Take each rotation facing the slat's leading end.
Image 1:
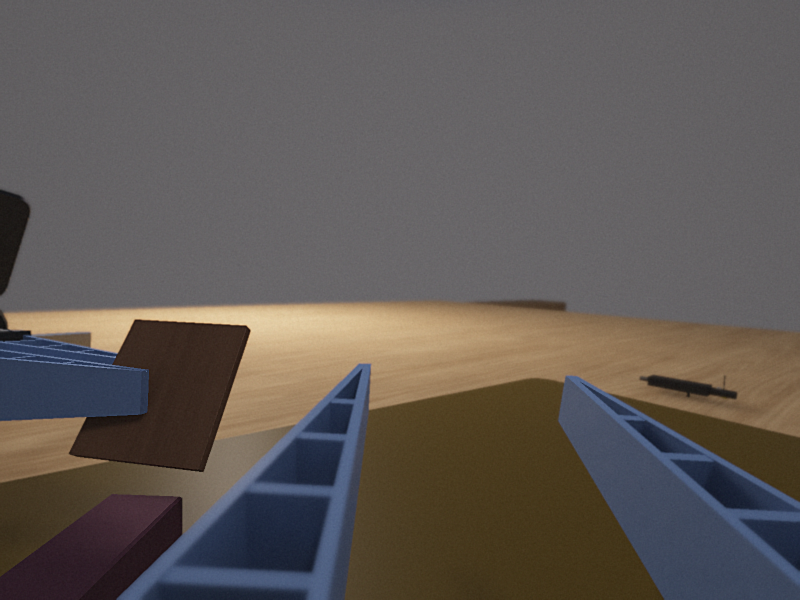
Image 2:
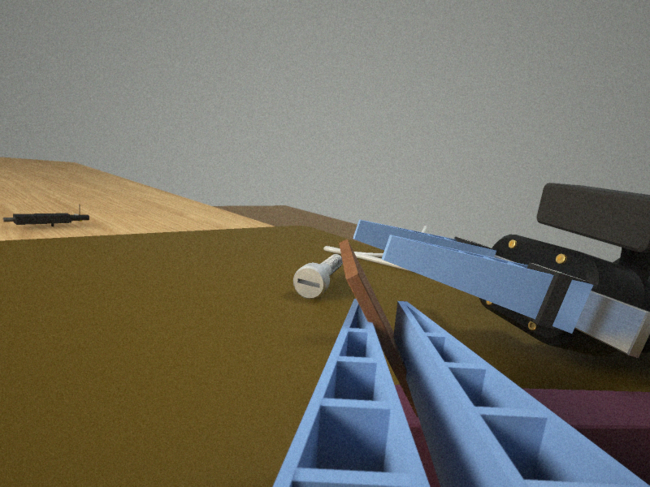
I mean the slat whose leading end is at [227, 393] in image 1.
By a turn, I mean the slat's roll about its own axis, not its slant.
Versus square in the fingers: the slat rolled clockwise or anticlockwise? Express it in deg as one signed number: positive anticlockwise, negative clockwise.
-30.2
